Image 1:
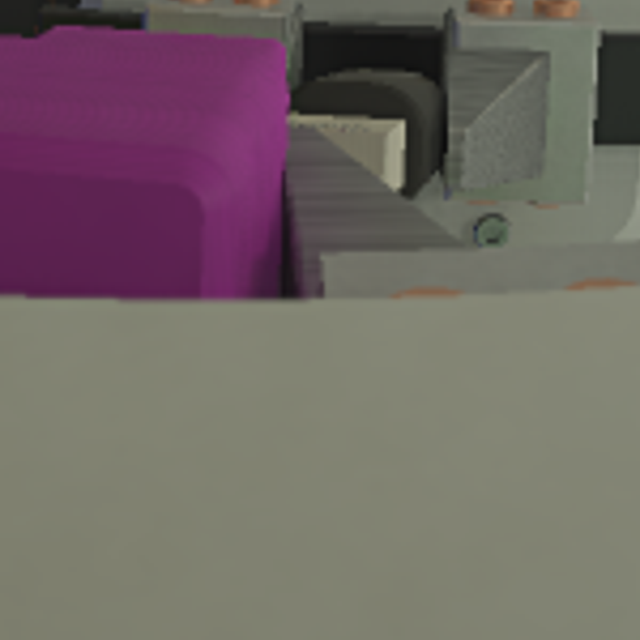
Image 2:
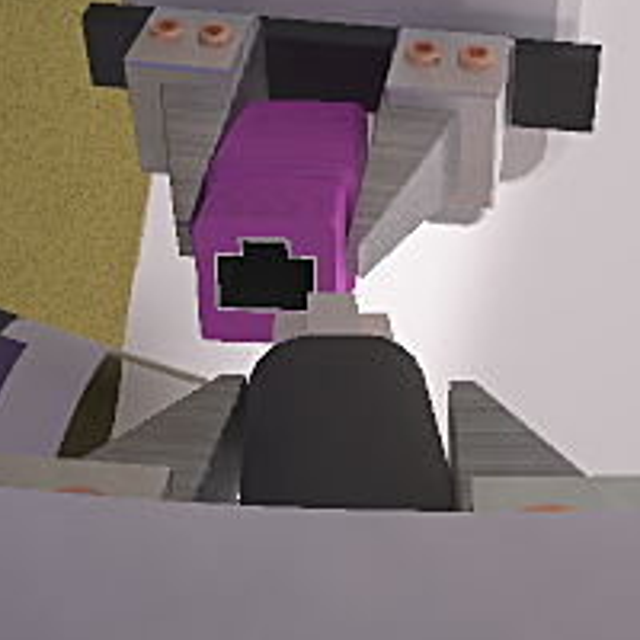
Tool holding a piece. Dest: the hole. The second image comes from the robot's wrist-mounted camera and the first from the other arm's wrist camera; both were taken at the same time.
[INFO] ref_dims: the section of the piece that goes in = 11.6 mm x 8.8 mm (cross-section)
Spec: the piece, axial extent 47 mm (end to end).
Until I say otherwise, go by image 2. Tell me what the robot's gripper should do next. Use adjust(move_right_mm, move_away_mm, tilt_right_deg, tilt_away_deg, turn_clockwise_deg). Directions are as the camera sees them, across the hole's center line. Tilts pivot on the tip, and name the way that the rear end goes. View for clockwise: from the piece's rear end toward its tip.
adjust(-8.8, 9.1, -5, 8, 0)
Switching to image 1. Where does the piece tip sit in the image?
(322, 164)
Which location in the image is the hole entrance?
(161, 146)
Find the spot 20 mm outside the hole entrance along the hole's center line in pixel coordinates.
(196, 100)
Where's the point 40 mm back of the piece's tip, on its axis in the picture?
(378, 129)
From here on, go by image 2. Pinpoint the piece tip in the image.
(331, 341)
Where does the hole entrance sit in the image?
(266, 283)
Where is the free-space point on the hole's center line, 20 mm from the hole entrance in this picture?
(243, 358)
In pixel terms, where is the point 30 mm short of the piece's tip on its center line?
(344, 477)
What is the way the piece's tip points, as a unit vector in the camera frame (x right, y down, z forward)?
[-0.12, -0.12, 0.98]
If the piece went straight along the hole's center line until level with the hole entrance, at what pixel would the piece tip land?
(349, 236)
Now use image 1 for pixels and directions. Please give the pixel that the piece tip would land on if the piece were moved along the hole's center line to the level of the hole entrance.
(301, 243)
